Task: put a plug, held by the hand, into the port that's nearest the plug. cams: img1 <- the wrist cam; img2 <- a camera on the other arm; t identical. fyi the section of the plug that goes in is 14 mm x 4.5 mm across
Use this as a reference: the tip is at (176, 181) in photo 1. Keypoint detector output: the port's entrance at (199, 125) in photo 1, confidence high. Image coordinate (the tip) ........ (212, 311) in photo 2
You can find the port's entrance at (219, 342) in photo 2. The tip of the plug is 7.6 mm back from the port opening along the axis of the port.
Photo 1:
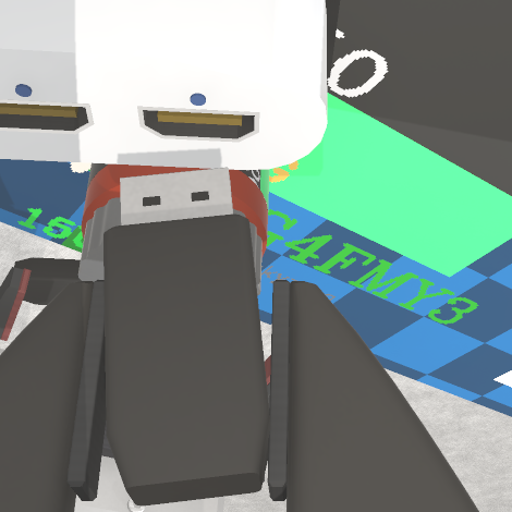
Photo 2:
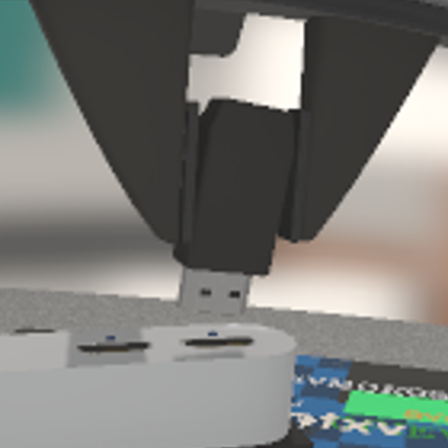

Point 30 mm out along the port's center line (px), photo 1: (183, 325)
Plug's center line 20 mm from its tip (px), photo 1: (184, 316)
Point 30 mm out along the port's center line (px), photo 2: (228, 198)
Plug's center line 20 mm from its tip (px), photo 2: (230, 212)
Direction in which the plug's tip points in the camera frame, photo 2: [-0.19, 0.92, 0.34]
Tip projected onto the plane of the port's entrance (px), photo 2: (210, 347)
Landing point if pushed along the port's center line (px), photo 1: (180, 135)
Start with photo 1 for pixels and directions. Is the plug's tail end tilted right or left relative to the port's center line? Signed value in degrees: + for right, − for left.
7
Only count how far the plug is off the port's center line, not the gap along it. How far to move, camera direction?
2.7 mm toward the camera.
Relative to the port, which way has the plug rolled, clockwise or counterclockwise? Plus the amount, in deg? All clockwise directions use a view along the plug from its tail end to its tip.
4° counterclockwise
